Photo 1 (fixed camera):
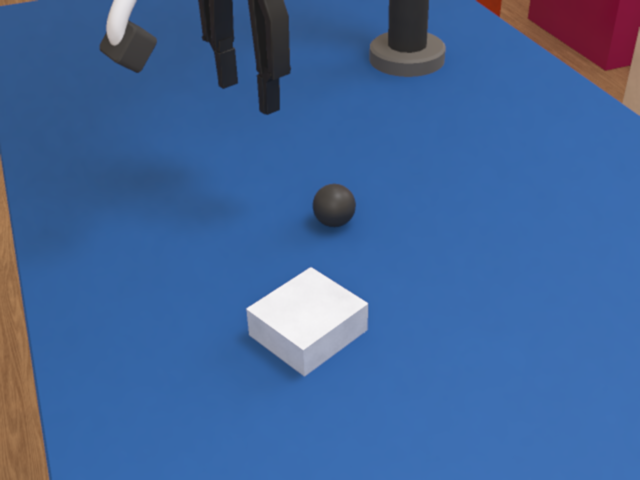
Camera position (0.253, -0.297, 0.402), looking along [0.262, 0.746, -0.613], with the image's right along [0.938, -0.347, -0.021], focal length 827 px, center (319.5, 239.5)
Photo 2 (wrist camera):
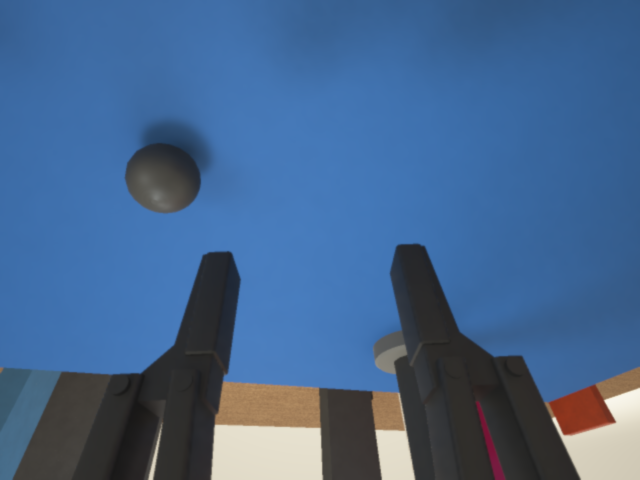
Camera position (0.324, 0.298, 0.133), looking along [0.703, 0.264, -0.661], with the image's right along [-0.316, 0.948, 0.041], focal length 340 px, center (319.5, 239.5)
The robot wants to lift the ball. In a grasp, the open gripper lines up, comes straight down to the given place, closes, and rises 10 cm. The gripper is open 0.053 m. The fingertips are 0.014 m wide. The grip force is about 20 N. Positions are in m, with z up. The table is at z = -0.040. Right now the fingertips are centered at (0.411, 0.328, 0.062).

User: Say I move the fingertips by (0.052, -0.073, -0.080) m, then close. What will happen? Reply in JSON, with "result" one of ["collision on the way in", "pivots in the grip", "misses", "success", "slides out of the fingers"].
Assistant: {"result": "success"}
